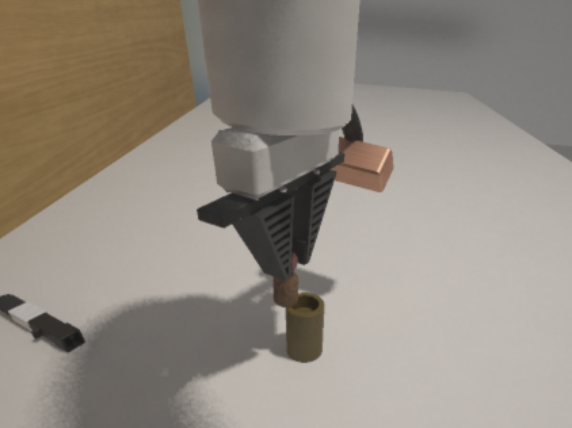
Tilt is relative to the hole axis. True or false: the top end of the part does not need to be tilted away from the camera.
False
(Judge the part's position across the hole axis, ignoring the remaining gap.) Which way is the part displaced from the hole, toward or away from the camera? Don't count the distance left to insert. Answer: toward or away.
away
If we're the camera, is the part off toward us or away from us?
away from us
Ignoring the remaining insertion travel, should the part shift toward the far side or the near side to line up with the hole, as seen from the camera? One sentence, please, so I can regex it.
It should shift toward the near side.
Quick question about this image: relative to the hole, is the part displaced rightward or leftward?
It's displaced leftward.
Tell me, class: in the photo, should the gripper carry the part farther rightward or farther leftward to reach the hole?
It should carry it farther rightward.
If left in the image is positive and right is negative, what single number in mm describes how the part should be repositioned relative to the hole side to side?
-13.2 mm
